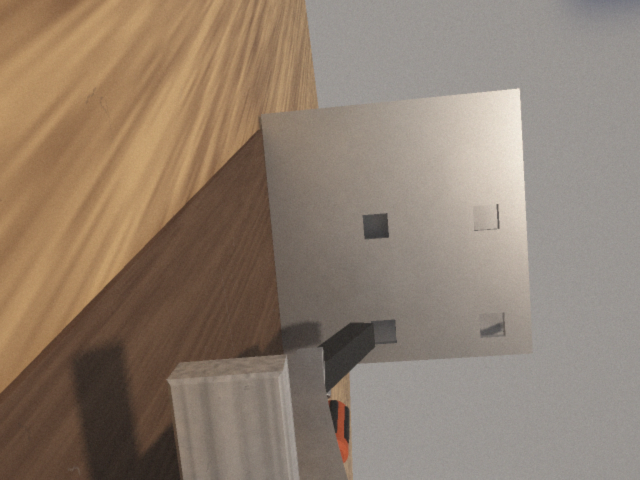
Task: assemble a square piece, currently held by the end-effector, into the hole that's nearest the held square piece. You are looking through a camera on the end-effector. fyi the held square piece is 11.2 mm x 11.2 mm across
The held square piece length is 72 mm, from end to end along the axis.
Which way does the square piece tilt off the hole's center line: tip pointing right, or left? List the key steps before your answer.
Tip at [362, 334]
30 mm back along its center line: [338, 355]
If it were straight, that would be at [363, 354]
The difference has a component of 24.9 px left
At about 2.45 px/mm, that's 24.9 / 2.45 = 10.2 mm
Its tail end leans asin(10.2 / 30) = 20° that way, so its tip points right
Answer: Right
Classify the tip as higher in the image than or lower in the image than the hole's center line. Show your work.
Tip at [362, 334], hole at [383, 332]
Gap along the axis ≈ 35.7 mm
Pushed straight in, it lands at [362, 315]
Its miss has a component of 15.9 px up in the image
Scale that way ≈ 1.86 px/mm
Offset = 15.9 / 1.86 = 8.5 mm
Answer: Higher
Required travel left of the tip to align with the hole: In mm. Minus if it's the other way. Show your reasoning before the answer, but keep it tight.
Tip at [362, 334], hole at [383, 332]
Gap along the axis ≈ 35.7 mm
Pushed straight in, it lands at [362, 315]
Its miss has a component of 21.5 px left
Scale that way ≈ 1.91 px/mm
Offset = 21.5 / 1.91 = 11.3 mm
Answer: -11.3
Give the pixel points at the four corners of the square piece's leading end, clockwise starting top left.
[350, 322], [373, 323], [375, 346], [352, 345]
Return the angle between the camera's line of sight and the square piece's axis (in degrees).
26°
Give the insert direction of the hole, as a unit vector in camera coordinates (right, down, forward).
[0.08, -0.10, 0.99]
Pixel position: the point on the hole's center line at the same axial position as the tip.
[387, 353]
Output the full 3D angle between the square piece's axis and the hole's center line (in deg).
20°
